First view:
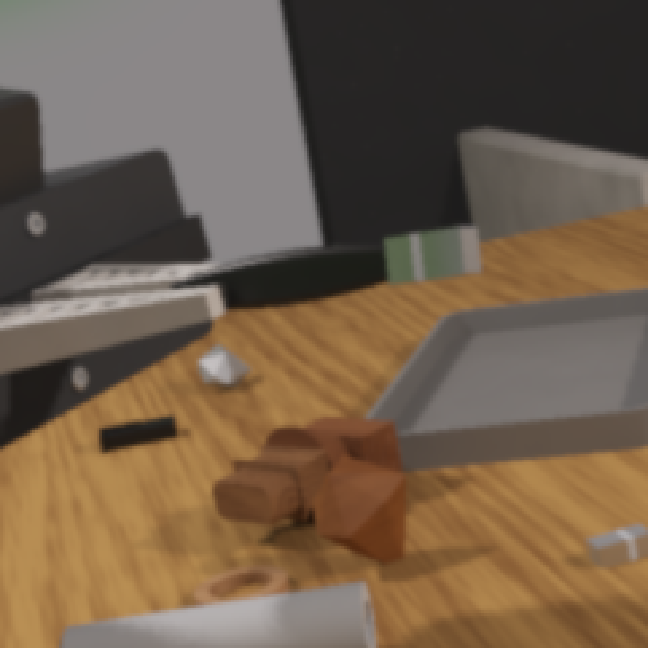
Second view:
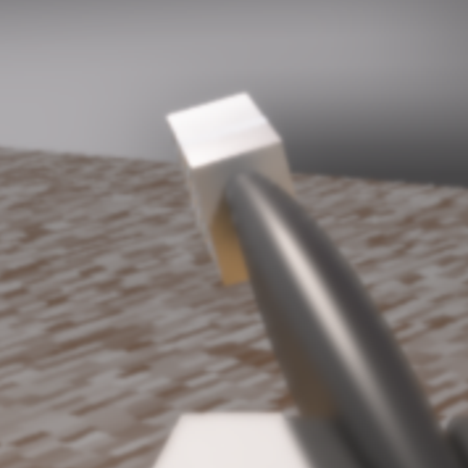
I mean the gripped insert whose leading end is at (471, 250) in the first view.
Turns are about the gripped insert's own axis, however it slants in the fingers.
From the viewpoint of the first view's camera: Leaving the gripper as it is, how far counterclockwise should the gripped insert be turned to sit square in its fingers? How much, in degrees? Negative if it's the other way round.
+16.8
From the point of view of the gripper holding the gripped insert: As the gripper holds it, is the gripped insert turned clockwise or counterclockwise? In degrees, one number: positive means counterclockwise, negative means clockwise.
+16.8
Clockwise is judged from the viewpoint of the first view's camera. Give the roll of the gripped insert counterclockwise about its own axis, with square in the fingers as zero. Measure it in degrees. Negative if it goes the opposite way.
-16.8
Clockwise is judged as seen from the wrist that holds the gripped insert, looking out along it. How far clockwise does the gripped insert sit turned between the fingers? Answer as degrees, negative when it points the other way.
-16.8
